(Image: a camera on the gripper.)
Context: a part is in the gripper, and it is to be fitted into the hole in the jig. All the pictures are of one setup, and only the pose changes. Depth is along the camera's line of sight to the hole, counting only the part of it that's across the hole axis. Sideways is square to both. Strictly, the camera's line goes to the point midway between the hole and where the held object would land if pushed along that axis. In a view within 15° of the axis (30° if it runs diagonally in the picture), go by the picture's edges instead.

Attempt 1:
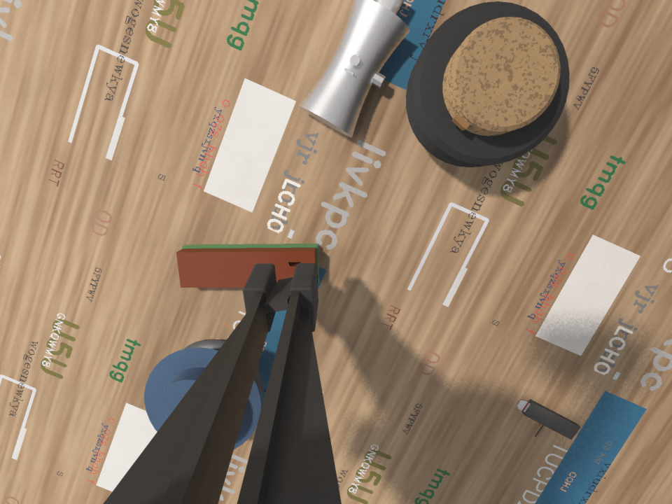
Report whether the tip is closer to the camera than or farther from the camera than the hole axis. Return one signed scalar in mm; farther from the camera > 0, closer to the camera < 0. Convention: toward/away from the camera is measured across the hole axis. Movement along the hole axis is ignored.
2
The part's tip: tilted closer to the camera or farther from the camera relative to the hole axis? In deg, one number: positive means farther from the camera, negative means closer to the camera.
1
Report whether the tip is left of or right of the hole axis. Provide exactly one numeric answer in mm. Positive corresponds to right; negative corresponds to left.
1
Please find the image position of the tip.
(290, 277)
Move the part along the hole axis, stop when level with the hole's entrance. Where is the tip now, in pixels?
(294, 269)

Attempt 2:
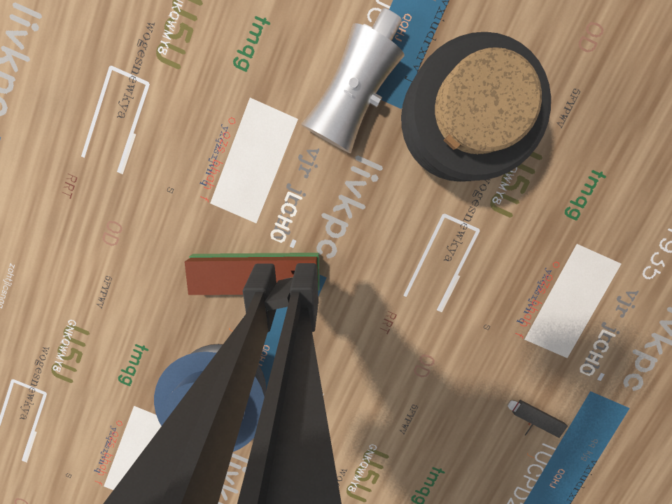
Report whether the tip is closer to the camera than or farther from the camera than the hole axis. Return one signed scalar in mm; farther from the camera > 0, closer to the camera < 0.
-3
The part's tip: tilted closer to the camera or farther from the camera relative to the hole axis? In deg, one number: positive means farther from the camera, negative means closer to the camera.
2
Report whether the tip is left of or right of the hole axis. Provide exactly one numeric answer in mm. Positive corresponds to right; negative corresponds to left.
-1
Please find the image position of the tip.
(290, 278)
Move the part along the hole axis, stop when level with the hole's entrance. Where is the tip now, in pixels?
(296, 265)

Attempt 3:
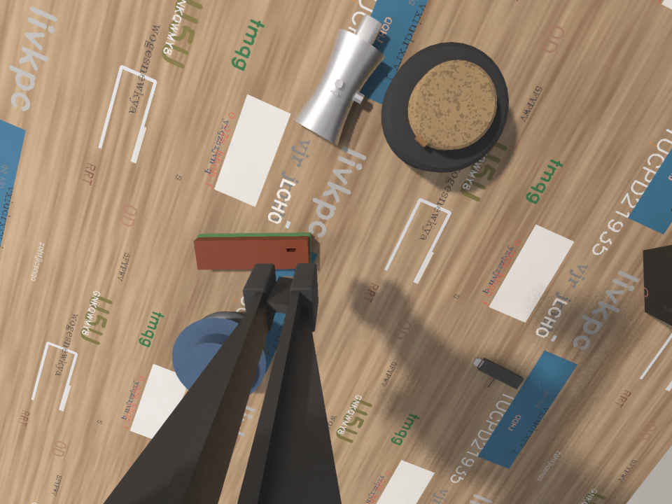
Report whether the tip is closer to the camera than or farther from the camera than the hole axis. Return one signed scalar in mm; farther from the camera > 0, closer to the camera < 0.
-7
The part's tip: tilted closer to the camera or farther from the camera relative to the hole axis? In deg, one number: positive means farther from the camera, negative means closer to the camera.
4
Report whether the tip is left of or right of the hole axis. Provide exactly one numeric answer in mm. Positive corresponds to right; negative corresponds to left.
5
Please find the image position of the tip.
(290, 277)
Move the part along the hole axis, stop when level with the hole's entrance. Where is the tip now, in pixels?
(303, 242)

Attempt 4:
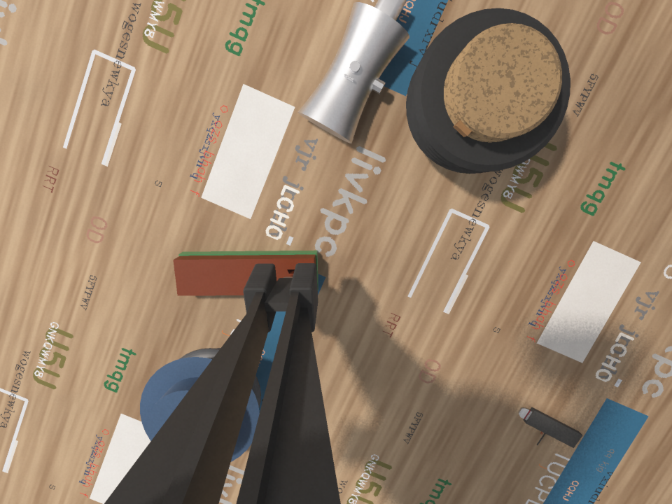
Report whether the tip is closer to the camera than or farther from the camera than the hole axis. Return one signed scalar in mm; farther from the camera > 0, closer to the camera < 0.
0
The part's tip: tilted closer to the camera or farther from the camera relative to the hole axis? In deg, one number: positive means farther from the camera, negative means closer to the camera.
0
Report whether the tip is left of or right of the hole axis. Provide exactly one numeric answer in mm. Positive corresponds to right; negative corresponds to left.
0
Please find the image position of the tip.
(290, 277)
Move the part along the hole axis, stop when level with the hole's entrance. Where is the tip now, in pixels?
(293, 271)

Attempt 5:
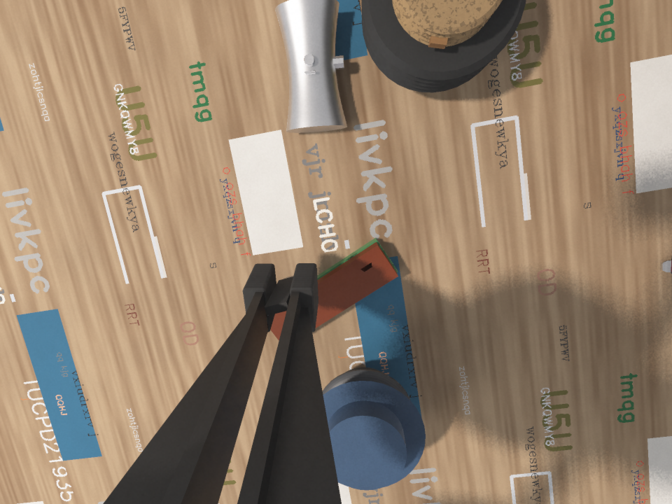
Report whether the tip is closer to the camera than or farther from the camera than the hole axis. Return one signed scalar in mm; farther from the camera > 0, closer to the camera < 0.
7
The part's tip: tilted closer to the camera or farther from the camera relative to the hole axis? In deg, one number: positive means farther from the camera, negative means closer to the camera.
-2
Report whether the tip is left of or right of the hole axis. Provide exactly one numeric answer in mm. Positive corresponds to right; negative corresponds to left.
-34
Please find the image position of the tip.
(290, 277)
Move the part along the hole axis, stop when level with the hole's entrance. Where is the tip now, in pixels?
(293, 271)

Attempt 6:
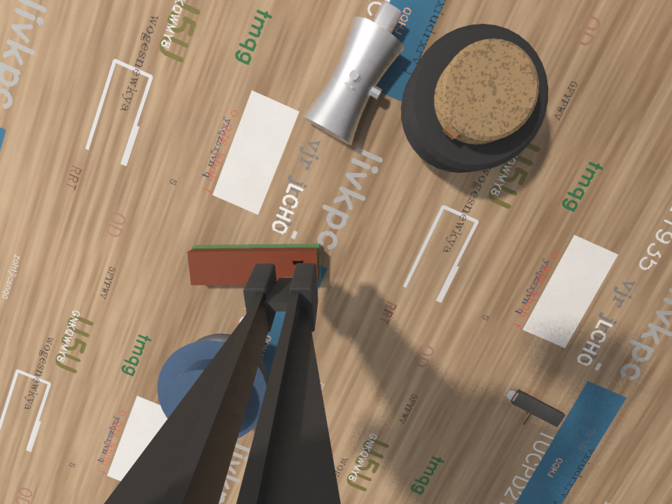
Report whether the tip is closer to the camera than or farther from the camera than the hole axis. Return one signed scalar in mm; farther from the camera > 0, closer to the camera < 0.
0
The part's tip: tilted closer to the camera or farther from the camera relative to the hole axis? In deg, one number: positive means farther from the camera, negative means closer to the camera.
0
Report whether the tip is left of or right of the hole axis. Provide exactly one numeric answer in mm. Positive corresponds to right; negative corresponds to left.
0
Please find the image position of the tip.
(290, 277)
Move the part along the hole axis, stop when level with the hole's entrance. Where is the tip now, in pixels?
(297, 262)

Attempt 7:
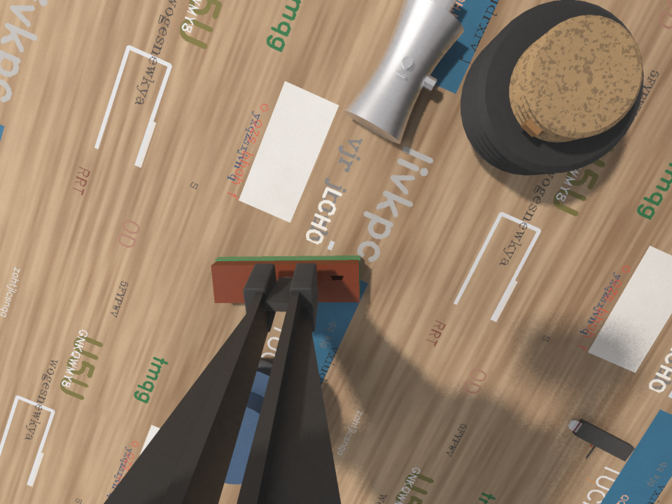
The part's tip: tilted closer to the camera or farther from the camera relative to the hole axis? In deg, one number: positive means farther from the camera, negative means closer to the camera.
0
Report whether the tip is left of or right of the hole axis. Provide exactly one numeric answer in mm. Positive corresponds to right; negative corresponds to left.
-20
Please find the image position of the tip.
(290, 277)
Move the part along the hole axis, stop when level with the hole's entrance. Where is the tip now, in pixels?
(291, 276)

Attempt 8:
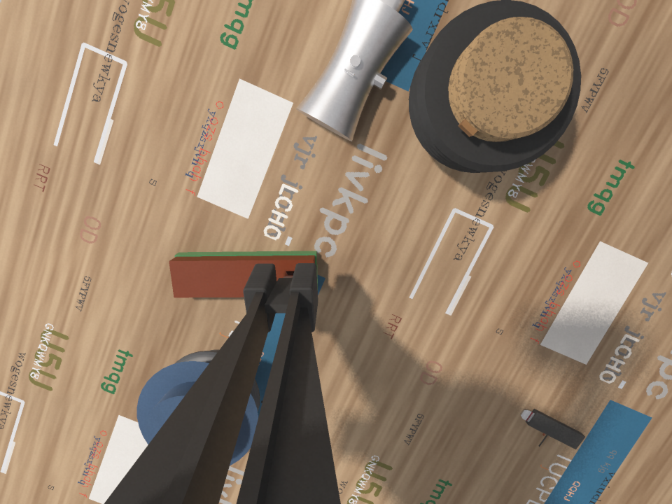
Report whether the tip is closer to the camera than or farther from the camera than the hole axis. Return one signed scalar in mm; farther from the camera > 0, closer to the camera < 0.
0
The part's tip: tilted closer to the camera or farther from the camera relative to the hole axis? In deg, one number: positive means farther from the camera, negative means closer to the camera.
0
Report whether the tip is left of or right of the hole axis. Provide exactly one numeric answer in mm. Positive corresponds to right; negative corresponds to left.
0
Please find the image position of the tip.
(290, 277)
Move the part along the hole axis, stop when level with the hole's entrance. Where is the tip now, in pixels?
(292, 273)
